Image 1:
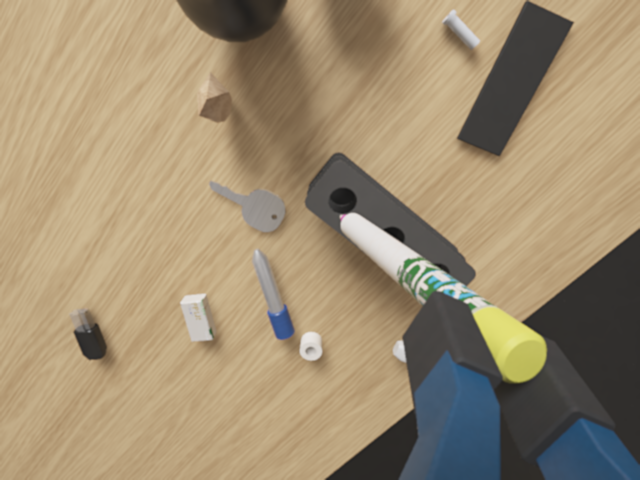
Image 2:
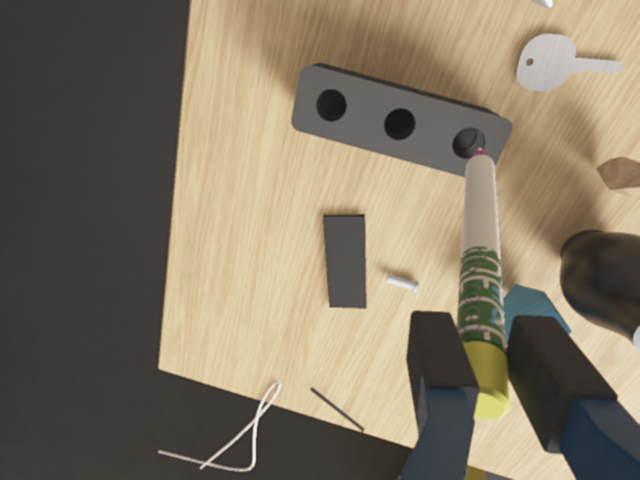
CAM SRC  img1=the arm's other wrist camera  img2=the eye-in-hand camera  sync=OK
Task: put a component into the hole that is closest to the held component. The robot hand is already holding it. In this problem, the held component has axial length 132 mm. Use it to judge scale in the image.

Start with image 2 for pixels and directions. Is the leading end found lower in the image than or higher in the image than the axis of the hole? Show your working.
Leading end at (479, 148), hole at (468, 143)
Gap along the axis ≈ 22.2 mm
Pushed straight in, it lands at (469, 138)
Its miss has a component of 4.7 px toward the top of the picture
Scale that way ≈ 1.96 px/mm
Offset = 4.7 / 1.96 = 2.4 mm
So: higher

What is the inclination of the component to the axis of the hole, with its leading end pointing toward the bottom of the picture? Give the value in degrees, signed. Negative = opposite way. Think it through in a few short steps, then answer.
Leading end at (479, 148)
50 mm back along its center line: (479, 203)
If it were straight, that would be at (513, 182)
The difference has a component of 24.2 px toward the bottom of the picture
At about 2.68 px/mm, that's 24.2 / 2.68 = 9.0 mm
Its rear end leans asin(9.0 / 50) = 10° that way, so its leading end points toward the top of the picture
So: -10

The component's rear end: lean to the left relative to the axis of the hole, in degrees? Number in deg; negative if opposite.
11

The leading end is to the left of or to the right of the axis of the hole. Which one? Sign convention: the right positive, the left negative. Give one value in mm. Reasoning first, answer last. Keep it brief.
Leading end at (479, 148), hole at (468, 143)
Gap along the axis ≈ 22.2 mm
Pushed straight in, it lands at (469, 138)
Its miss has a component of 0.6 px to the right
Scale that way ≈ 1.99 px/mm
Offset = 0.6 / 1.99 = 0.3 mm
So: 0.3
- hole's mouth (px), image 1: (342, 201)
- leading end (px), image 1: (341, 216)
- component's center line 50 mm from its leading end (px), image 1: (375, 242)
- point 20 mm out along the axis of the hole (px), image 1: (343, 211)
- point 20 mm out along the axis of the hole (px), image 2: (477, 152)
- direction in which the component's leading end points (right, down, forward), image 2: [0.32, -0.58, 0.75]
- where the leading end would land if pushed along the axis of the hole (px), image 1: (340, 204)

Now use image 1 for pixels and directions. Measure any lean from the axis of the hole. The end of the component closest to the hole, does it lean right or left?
It leans left.

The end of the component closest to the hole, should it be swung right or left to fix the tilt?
It should be swung right.
